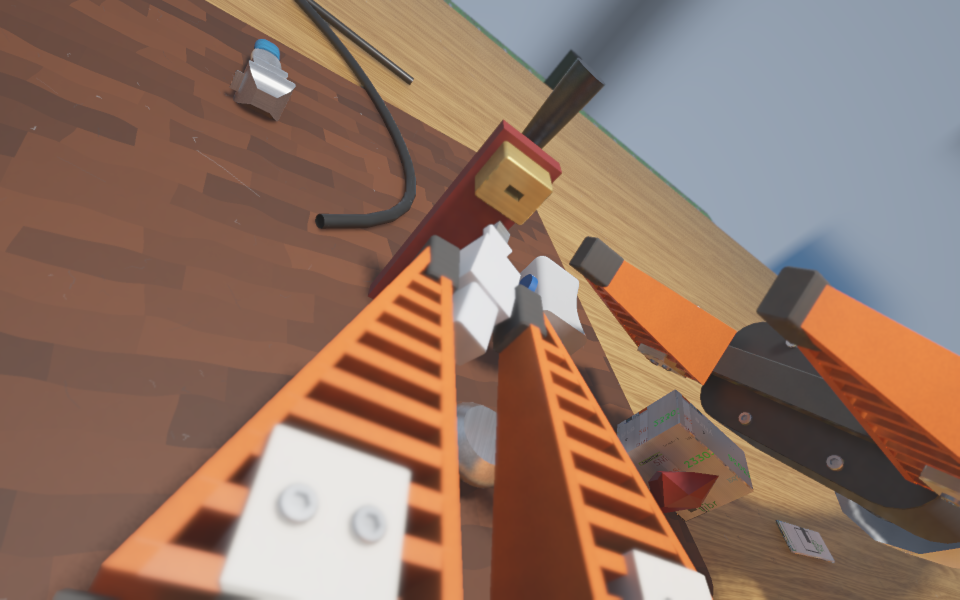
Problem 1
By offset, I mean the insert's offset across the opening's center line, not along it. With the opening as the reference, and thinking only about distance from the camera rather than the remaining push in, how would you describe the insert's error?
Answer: Further from the camera than the target

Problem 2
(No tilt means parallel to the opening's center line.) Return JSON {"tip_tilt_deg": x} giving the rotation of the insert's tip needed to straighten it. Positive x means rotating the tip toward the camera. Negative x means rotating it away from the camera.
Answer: {"tip_tilt_deg": 10.0}

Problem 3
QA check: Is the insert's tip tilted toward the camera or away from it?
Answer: The tip is tilted 10.0° away from the camera.

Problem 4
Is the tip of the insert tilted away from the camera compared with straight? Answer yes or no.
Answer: yes

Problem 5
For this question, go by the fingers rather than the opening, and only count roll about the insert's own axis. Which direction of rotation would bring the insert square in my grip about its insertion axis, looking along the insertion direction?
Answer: Counterclockwise

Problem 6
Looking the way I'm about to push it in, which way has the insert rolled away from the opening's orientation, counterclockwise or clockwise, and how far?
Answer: Clockwise, 13.2°.

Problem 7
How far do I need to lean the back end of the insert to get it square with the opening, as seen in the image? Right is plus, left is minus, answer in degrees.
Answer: 10.1°

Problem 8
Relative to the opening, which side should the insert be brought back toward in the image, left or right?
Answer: Right

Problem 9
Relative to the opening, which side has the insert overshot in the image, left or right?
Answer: Left

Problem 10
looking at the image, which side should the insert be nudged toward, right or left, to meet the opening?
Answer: right
